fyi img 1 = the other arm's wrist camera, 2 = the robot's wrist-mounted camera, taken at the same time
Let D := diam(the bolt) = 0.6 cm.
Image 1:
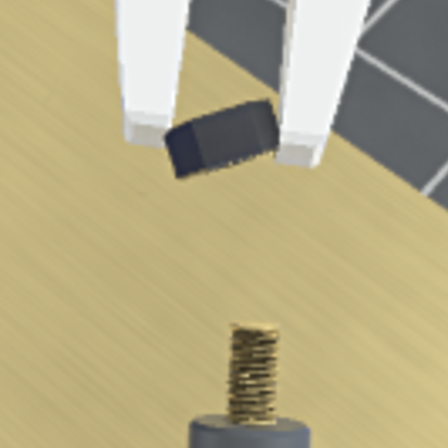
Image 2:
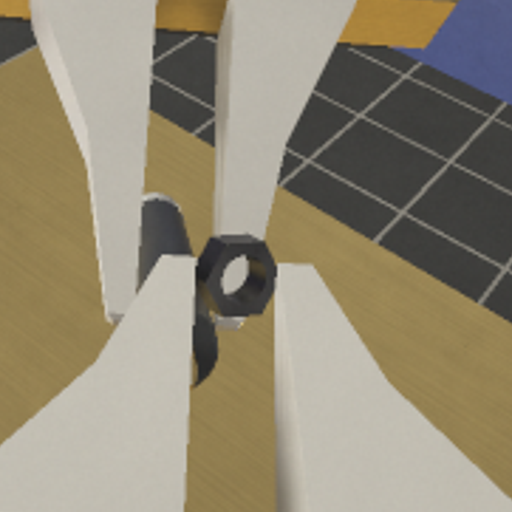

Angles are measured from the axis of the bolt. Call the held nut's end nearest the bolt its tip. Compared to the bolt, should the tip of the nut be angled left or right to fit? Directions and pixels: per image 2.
Right.
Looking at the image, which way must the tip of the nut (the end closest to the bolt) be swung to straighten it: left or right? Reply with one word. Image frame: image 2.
right
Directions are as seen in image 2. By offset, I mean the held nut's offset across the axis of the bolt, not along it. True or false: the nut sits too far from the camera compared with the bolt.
False
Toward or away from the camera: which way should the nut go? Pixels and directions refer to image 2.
Away from the camera
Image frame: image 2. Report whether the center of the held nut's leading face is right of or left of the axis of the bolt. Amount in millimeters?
Right, 10.1 mm
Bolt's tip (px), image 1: (255, 323)
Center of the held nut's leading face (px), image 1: (231, 165)
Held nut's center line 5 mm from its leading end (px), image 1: (216, 116)
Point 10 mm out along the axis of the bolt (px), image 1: (260, 234)
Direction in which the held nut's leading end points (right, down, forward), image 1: [0.30, 0.95, 0.02]
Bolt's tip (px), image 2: (178, 374)
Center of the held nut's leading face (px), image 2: (227, 270)
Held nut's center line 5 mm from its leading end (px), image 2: (243, 279)
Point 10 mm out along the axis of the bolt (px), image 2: (182, 398)
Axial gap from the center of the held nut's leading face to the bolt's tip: 16.7 mm
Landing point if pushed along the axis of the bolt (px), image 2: (216, 242)
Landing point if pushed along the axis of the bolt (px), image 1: (222, 336)
